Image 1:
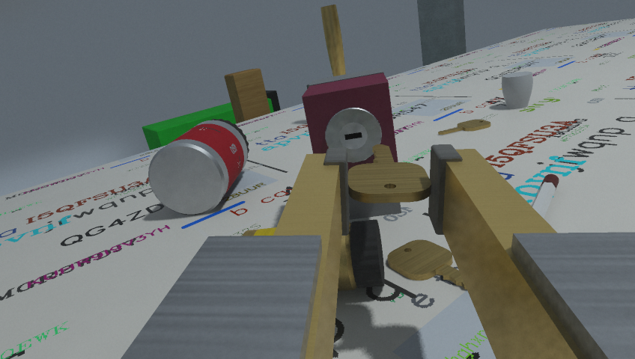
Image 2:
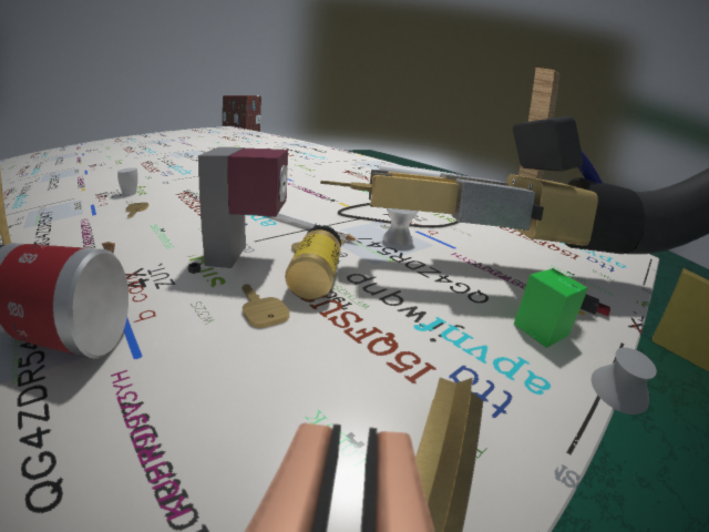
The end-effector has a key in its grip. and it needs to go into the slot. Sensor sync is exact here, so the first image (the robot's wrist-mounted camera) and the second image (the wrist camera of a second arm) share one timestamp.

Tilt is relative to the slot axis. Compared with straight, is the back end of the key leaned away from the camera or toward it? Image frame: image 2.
Away from the camera

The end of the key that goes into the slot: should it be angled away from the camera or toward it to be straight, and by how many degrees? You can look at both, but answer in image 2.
Away from the camera, 2°

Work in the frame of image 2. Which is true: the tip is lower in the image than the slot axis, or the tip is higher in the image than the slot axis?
Higher

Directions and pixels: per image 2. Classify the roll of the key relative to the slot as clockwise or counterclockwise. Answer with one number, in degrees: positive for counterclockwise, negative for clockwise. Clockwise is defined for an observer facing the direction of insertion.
-7

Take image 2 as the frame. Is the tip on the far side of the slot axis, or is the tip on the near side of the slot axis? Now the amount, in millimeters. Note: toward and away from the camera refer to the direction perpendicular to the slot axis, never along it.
Far side, 11.1 mm

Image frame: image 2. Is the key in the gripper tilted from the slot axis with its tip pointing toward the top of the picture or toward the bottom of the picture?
Up

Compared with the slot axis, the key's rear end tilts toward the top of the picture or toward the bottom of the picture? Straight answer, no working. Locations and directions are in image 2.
Down

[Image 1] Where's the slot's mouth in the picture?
x=353, y=136

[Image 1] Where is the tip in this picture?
x=378, y=147

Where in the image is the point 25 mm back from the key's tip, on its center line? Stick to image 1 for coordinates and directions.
x=384, y=167

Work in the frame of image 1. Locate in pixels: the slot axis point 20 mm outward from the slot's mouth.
x=353, y=147

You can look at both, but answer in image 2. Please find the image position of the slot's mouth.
x=284, y=183

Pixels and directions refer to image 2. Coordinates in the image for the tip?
x=320, y=182

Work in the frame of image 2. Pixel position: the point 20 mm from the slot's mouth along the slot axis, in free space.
x=309, y=185

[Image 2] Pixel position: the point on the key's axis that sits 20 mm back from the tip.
x=345, y=184

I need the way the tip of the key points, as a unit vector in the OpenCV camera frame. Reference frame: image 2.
[-0.99, -0.11, -0.06]

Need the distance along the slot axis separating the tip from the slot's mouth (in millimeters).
27.5 mm

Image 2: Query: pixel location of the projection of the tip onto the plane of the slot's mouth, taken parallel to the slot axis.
x=286, y=179

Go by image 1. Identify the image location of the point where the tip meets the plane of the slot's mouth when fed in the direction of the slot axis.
x=375, y=131

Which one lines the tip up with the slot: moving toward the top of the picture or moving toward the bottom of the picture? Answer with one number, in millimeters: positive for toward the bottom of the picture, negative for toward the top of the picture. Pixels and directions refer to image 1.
2.6

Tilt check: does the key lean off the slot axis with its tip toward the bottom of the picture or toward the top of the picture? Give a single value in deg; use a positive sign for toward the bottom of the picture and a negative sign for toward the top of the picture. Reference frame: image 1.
-2

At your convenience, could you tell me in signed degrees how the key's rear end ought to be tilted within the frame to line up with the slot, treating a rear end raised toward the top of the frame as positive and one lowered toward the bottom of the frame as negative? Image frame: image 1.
+2°
